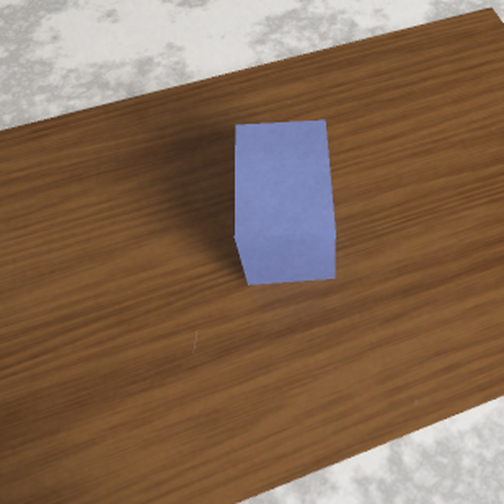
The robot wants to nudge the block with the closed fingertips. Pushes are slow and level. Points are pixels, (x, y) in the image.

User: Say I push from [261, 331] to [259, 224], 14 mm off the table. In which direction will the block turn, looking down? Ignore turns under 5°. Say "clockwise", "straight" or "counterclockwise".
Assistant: clockwise
